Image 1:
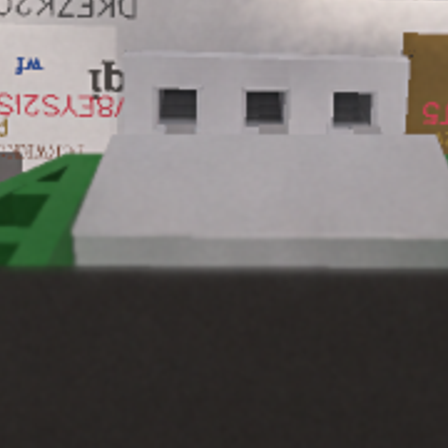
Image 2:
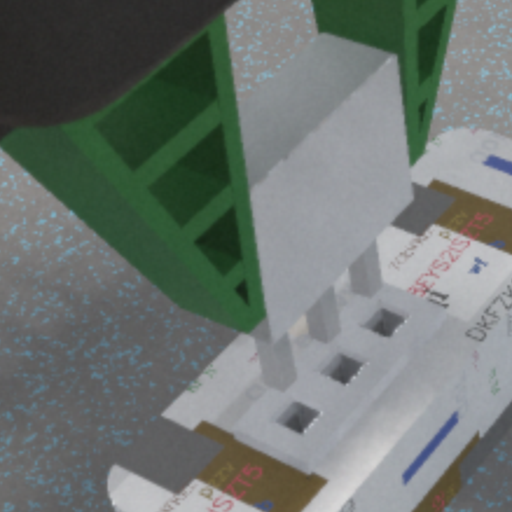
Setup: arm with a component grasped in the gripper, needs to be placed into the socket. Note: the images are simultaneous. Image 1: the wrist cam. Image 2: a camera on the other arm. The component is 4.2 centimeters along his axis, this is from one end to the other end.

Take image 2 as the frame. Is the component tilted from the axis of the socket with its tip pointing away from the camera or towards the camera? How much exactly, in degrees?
towards, 2 degrees

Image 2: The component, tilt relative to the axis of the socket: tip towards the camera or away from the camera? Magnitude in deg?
towards, 2 degrees

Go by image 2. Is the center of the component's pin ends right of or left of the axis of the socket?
left

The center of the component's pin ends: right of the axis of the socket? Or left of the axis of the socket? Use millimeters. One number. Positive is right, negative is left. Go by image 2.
-2
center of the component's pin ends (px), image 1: (273, 138)
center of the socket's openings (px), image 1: (265, 110)
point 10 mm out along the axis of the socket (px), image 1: (267, 135)
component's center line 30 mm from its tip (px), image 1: (273, 240)
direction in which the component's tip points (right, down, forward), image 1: [0.03, -0.29, 0.96]
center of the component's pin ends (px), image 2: (325, 334)
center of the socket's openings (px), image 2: (341, 365)
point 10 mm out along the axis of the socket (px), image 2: (333, 321)
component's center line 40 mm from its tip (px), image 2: (286, 121)
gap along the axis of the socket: 7 mm
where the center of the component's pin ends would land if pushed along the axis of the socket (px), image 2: (332, 365)
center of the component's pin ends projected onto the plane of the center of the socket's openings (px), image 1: (270, 120)
